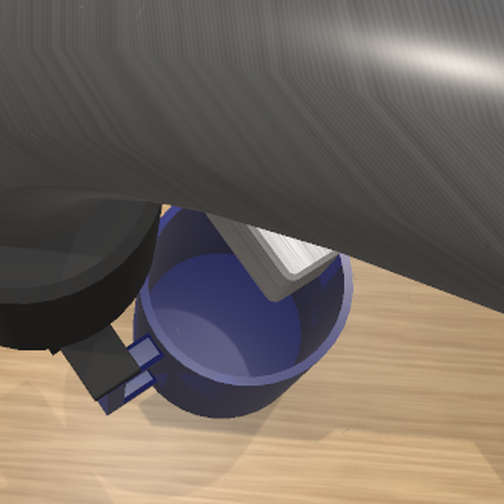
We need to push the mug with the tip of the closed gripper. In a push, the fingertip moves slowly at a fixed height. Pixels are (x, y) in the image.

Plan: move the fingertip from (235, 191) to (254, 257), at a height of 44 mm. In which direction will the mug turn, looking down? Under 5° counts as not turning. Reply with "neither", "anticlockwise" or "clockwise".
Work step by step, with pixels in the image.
In the image, it goes mostly down.
The center of mass is at (218, 319).
The push's line passes right of the center of mass.
Pushing down, right of the center of mass, turns it clockwise.
Answer: clockwise
